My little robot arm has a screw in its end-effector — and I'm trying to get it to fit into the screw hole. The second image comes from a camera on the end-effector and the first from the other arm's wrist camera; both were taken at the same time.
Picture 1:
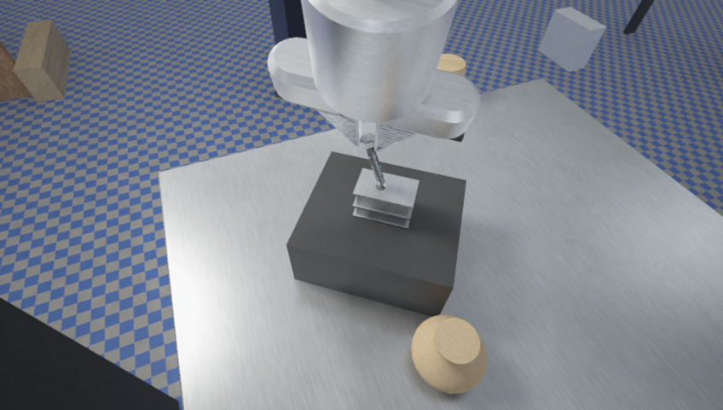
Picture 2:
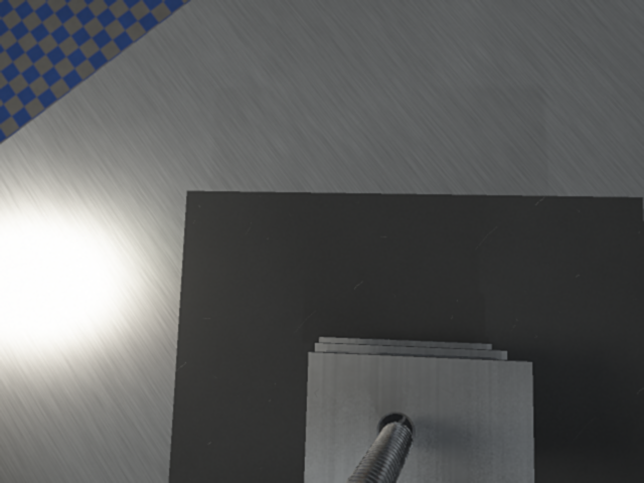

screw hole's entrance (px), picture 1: (380, 186)
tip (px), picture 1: (381, 182)
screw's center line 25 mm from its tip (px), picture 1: (375, 163)
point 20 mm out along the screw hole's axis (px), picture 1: (382, 171)
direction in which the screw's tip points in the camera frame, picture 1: [0.25, 0.65, 0.72]
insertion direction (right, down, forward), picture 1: [-0.03, 0.63, 0.77]
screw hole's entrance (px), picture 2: (396, 431)
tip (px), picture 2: (397, 438)
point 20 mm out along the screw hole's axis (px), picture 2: (404, 464)
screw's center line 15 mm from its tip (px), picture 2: (383, 463)
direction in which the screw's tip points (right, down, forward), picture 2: [0.36, 0.08, 0.93]
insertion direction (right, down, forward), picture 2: [0.08, 0.10, 0.99]
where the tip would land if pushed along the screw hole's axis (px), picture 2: (395, 431)
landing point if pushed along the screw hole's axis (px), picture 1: (380, 186)
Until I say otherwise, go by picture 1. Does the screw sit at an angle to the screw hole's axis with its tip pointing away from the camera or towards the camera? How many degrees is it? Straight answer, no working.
1° towards
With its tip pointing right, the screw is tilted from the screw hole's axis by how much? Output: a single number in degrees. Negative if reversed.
17
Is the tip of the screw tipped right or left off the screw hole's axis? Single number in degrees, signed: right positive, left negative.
17
